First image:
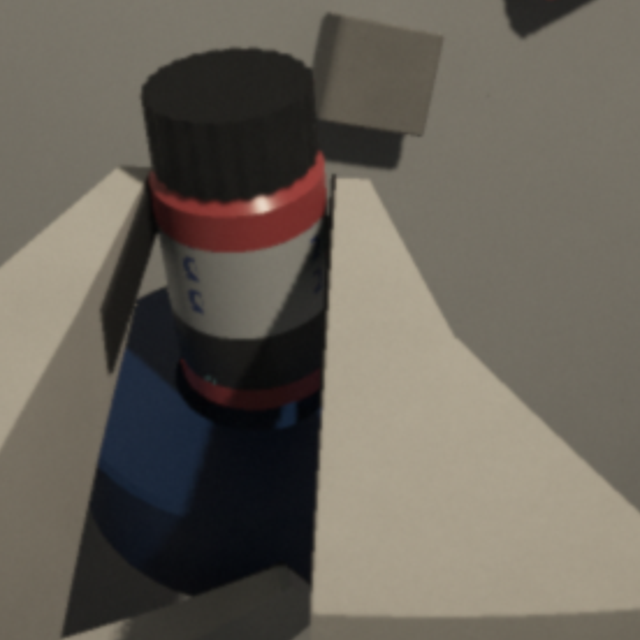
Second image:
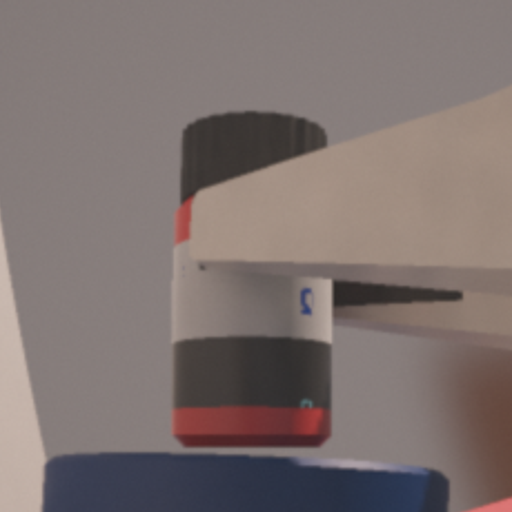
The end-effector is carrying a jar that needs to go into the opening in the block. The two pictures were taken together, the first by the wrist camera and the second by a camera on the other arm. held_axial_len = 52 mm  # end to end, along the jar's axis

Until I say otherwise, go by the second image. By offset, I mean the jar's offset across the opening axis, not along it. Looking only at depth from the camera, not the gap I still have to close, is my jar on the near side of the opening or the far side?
It's on the far side.
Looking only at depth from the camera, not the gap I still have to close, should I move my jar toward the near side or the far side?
Toward the near side.
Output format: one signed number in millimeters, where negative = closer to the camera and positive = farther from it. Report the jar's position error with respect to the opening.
1
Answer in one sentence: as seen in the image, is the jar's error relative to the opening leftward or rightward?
Its error is rightward.
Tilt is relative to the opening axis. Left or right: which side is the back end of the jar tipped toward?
Left
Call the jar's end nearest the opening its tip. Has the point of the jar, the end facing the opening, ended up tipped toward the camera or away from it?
Away from it
